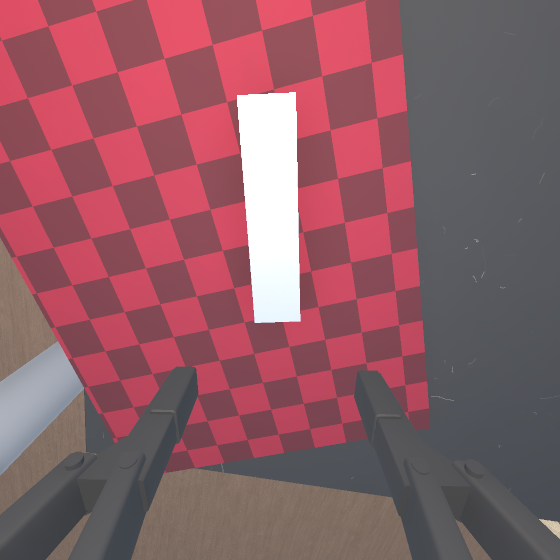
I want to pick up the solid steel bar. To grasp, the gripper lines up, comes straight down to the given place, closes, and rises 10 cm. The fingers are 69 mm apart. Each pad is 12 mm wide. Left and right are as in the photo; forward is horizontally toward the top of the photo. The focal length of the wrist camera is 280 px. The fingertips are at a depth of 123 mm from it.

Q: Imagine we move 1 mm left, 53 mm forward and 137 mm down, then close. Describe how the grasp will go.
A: It's held firmly, and lifts cleanly.

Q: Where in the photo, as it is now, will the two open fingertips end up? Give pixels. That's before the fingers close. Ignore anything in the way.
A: (236, 220) and (318, 222)

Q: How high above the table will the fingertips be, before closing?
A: 7 mm
